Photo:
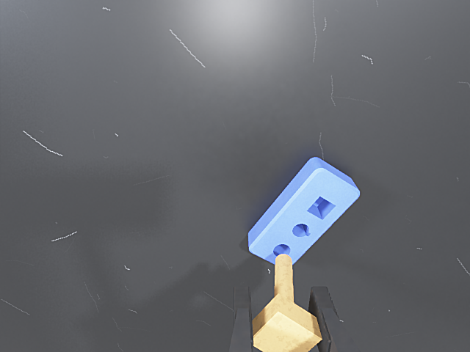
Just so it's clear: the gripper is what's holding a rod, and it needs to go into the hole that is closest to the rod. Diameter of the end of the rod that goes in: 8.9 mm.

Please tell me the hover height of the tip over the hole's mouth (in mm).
7

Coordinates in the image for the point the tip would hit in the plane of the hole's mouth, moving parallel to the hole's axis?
(281, 251)

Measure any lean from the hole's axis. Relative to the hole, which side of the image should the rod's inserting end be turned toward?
Left

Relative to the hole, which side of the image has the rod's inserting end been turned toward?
Right

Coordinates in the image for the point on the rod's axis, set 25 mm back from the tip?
(283, 293)

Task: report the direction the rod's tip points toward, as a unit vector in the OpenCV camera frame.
[0.14, -0.36, 0.92]

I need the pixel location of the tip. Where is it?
(283, 260)

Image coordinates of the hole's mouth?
(281, 250)

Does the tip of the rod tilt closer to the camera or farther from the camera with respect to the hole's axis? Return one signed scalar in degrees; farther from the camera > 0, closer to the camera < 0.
9

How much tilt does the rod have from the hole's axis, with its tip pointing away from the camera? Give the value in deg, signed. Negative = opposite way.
9

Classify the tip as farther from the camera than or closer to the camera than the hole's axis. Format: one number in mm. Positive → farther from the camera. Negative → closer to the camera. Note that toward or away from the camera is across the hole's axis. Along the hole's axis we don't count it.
1

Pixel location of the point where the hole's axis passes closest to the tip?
(283, 260)
